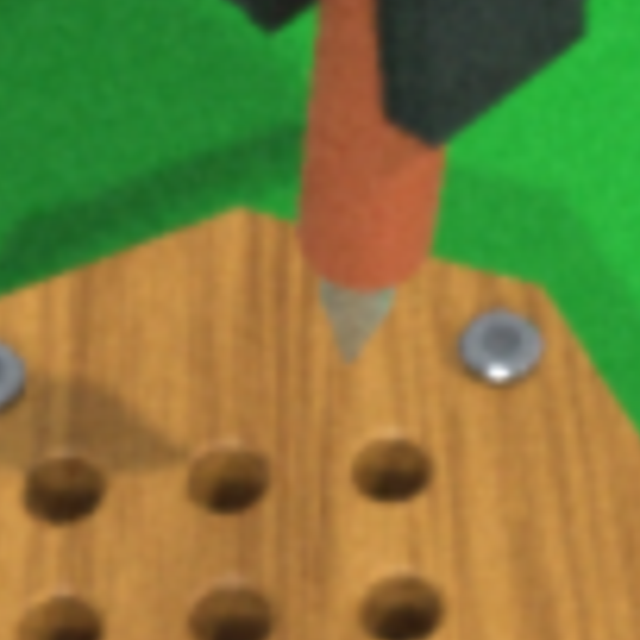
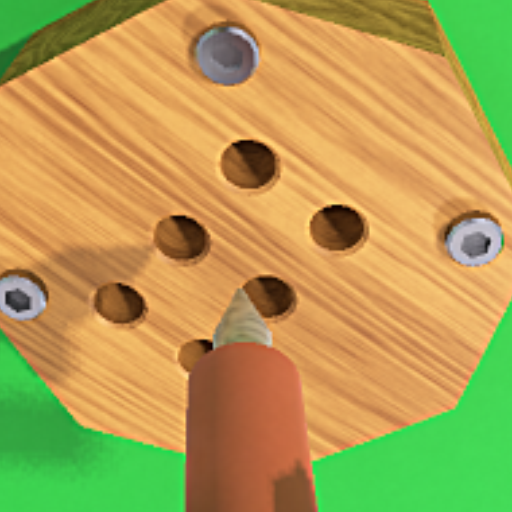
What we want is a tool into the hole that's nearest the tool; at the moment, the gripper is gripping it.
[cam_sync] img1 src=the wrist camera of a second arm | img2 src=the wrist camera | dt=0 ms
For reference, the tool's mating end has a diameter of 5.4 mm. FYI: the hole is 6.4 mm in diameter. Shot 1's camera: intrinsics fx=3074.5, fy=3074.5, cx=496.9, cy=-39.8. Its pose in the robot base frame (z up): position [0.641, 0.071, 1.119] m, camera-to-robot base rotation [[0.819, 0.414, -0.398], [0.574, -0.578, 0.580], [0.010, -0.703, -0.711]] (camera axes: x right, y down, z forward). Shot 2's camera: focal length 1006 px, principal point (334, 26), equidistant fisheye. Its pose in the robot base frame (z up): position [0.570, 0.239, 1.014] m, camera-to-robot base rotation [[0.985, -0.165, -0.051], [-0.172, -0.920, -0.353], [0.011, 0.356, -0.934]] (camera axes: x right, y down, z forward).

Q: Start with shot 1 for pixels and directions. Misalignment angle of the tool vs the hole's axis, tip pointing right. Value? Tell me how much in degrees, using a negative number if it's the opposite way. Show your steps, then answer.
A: Tip at (348, 359)
20 mm back along its center line: (369, 195)
If it were straight, that would be at (341, 187)
The difference has a component of 27.5 px right
At about 14.1 px/mm, that's 27.5 / 14.1 = 2.0 mm
Its rear end leans asin(2.0 / 20) = 6° that way, so its tip points left
Answer: -6

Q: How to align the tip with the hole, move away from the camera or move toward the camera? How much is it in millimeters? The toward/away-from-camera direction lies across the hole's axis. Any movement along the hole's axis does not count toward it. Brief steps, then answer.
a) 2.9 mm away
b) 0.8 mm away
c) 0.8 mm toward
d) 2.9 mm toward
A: Shot 1: tip at (348, 359), hole at (390, 466)
Shot 2: tip at (240, 291), hole at (247, 167)
Let g be the gap along the axis, d the offset away from shot 1's camera, and s the offset to the right in shot 1
s ≈ -3.0 mm
In shot 1 it looks 8.0 mm out along the axis: 0.58 g + 0.82 d + 0.01 s = 8.0
In shot 2 it looks 12.4 mm out along the axis: 0.49 g - 0.48 d - 0.73 s = 12.4
Solving: g = 18.0 mm, d = -2.9 mm
Answer: a

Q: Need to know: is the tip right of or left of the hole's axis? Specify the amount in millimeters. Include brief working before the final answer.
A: Tip at (348, 359), hole at (390, 466)
Gap along the axis ≈ 18.1 mm
Pushed straight in, it lands at (354, 498)
Its miss has a component of 37.4 px left
Scale that way ≈ 12.48 px/mm
Offset = 37.4 / 12.48 = 3.0 mm
Answer: Left, 3.0 mm

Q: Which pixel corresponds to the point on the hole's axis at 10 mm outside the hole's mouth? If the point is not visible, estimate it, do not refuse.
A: (388, 391)

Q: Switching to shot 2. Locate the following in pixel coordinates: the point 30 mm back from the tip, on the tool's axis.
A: (250, 506)

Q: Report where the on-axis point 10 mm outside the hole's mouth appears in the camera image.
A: (241, 213)

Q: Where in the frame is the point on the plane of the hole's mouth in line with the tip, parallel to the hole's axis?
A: (251, 199)

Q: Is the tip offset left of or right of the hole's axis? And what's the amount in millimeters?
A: Right, 0.8 mm

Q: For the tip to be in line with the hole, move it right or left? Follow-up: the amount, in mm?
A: Left, 0.8 mm
